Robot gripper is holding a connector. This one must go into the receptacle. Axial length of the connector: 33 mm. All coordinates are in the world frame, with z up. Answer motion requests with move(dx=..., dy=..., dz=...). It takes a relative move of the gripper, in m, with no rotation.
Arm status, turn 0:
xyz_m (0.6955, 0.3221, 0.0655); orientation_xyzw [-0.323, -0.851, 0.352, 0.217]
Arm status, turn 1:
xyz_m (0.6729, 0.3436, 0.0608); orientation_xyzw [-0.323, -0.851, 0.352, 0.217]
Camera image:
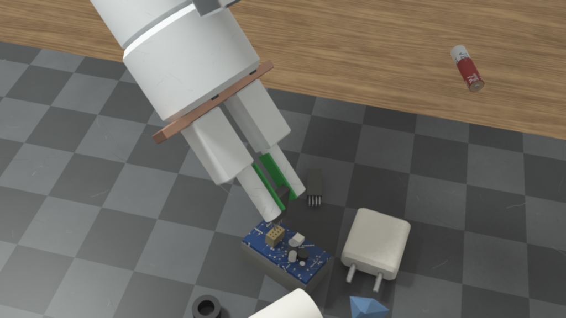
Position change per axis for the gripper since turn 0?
(-0.0226, 0.0215, -0.0047)

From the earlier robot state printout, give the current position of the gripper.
(0.6729, 0.3436, 0.0608)

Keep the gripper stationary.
move(dx=0.0000, dy=0.0000, dz=0.0000)

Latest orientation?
[-0.323, -0.851, 0.352, 0.217]
